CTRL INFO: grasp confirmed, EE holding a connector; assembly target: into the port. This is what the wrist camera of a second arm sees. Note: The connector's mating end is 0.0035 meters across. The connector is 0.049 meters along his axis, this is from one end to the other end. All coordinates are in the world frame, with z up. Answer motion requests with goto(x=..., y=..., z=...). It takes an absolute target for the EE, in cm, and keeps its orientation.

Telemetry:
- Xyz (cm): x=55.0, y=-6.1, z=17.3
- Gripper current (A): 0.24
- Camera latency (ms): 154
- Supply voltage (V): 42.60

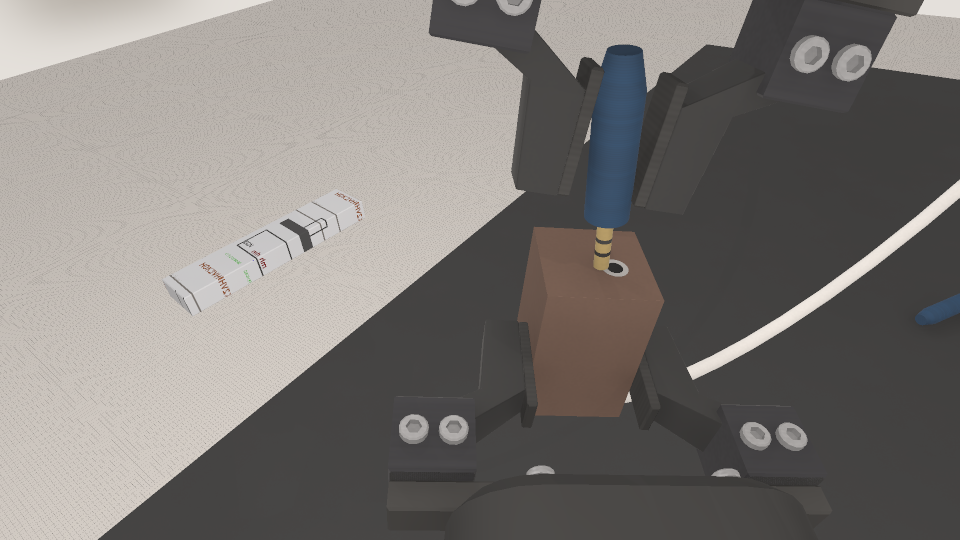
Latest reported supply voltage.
42.60 V
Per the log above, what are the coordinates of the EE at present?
x=55.0, y=-6.1, z=17.3
